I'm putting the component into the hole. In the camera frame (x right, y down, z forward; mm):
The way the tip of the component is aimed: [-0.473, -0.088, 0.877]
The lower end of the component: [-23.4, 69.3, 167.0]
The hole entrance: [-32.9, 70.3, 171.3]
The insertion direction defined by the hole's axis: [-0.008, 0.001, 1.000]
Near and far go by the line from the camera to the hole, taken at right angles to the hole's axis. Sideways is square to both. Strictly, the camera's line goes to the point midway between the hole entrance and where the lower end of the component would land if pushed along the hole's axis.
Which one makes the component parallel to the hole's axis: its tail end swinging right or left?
left
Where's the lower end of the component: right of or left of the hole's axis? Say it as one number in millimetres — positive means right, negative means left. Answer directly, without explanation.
8
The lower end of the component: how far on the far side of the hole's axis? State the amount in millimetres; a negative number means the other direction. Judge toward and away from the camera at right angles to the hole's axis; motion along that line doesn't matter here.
-4
